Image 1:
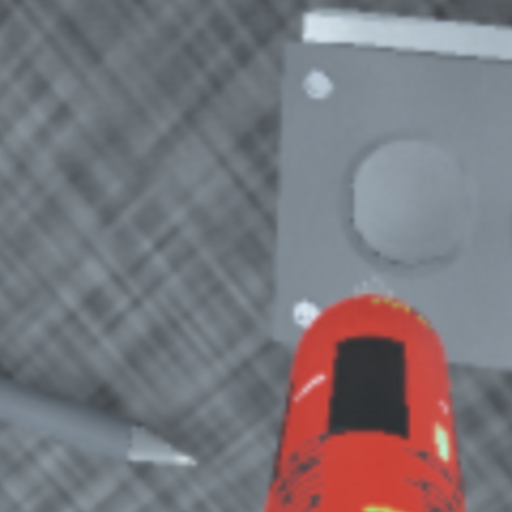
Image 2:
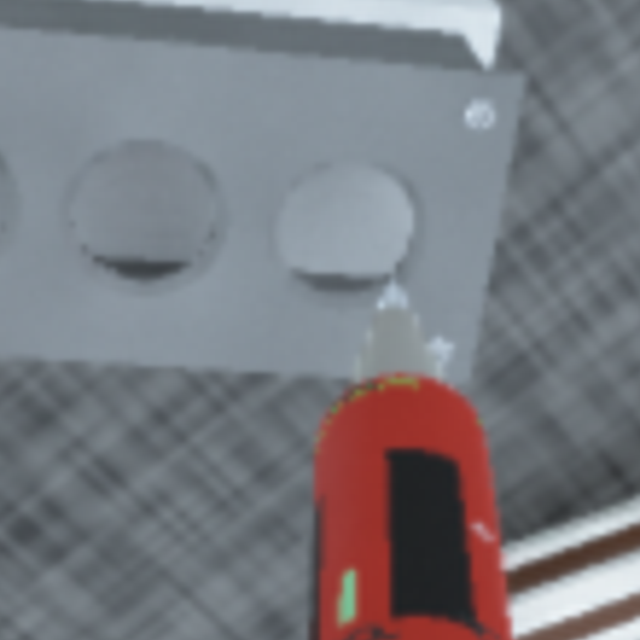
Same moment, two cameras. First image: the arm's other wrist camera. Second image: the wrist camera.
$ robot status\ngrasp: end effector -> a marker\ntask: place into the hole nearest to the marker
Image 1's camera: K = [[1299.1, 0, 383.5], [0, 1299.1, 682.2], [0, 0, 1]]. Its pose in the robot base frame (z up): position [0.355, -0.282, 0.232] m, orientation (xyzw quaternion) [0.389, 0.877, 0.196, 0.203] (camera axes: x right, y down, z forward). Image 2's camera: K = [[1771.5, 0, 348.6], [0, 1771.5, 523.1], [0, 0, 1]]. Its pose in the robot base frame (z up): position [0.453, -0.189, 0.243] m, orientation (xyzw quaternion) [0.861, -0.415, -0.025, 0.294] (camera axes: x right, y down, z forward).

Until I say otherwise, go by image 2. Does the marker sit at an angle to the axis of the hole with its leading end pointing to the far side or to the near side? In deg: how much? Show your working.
Leading end at (392,289)
50 mm back along its center line: (403,500)
If it were straight, that would be at (469,501)
The difference has a component of 20.6 px to the near side
At about 8.63 px/mm, that's 20.6 / 8.63 = 2.4 mm
Its back end leans asin(2.4 / 50) = 3° that way, so its leading end points to the far side
=> far side, 3°
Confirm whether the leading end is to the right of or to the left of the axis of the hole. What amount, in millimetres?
right, 3.2 mm
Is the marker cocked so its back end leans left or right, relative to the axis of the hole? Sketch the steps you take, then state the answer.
Leading end at (392,289)
50 mm back along its center line: (403,500)
If it were straight, that would be at (469,501)
The difference has a component of 61.8 px left
At about 10.28 px/mm, that's 61.8 / 10.28 = 6.0 mm
Its back end leans asin(6.0 / 50) = 7° that way, so its leading end points right
=> left
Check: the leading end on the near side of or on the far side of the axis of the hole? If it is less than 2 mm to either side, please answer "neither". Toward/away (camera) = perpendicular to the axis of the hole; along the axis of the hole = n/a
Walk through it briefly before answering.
Image 2: leading end at (392,289), hole at (347,235)
Image 1: leading end at (373,282), hole at (408,206)
Let g be the gap along the axis, d the offset away from image 2's camera, and s the offset to the right in image 2
s ≈ 3.2 mm
In image 2 it looks 7.9 mm out along the axis: 0.4 g + 0.91 d - 0.01 s = 7.9
In image 1 it looks 11.1 mm out along the axis: 0.22 g - 0.61 d + 0.76 s = 11.1
Solving: g = 28.7 mm, d = -3.9 mm
=> near side
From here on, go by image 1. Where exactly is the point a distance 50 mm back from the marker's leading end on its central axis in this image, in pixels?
(369,401)
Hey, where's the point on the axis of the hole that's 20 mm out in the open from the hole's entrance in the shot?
(392,234)
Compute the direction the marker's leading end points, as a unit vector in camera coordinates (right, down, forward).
[0.00, -0.52, 0.85]
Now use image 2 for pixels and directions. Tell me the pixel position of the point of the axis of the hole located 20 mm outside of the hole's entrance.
(368,296)
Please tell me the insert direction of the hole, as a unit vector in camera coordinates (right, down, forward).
[-0.13, -0.52, 0.84]
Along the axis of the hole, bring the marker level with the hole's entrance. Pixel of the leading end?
(361,202)
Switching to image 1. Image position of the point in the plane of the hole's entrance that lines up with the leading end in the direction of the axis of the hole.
(397,237)
